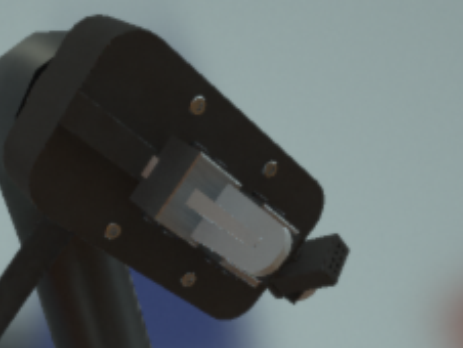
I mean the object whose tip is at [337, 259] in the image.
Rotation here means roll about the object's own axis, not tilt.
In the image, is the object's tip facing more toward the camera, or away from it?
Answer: toward

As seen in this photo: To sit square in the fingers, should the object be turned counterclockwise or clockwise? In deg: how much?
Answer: 14° counterclockwise

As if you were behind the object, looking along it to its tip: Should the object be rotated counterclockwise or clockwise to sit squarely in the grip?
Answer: clockwise
